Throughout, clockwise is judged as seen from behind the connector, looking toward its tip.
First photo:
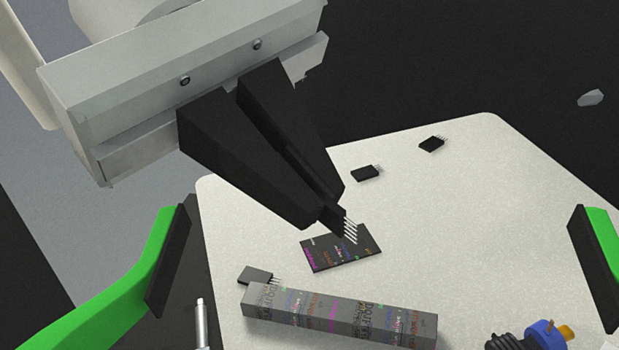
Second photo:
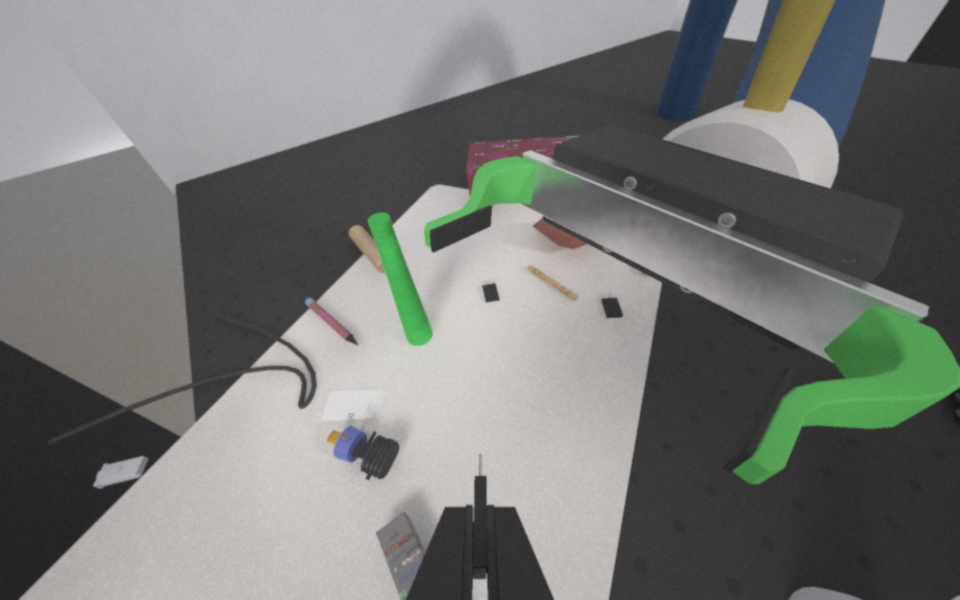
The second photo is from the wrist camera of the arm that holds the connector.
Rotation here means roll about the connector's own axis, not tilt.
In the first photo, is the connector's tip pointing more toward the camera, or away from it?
toward
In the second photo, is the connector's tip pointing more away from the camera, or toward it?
away
